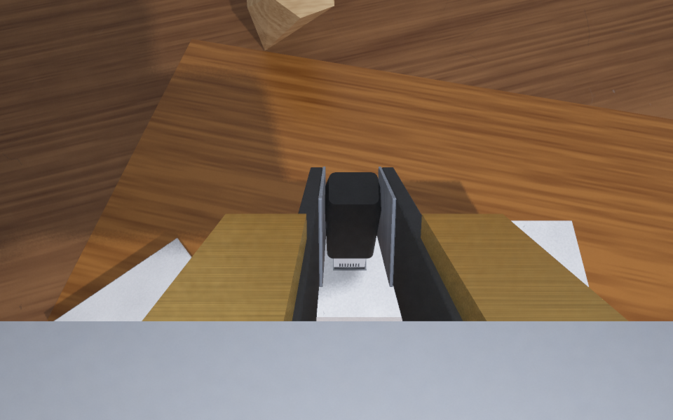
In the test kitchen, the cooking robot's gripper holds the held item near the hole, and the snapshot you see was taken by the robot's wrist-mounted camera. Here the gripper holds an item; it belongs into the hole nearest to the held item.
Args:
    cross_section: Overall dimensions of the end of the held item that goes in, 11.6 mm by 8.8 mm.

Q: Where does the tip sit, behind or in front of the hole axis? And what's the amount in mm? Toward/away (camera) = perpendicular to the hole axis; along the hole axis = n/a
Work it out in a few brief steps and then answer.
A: Tip at (349, 259), hole at (349, 260)
Gap along the axis ≈ 7.3 mm
Pushed straight in, it lands at (348, 265)
Its miss has a component of 5.1 px toward the viewer
Scale that way ≈ 2.38 px/mm
Offset = 5.1 / 2.38 = 2.1 mm
Final answer: in front, 2.1 mm
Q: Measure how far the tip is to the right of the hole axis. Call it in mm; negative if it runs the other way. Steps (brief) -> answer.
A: Tip at (349, 259), hole at (349, 260)
Gap along the axis ≈ 7.3 mm
Pushed straight in, it lands at (348, 265)
Its miss has a component of 0.7 px to the left
Scale that way ≈ 2.54 px/mm
Offset = 0.7 / 2.54 = 0.3 mm
Final answer: -0.3
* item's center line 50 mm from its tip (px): (353, 194)
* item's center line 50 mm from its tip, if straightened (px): (353, 194)
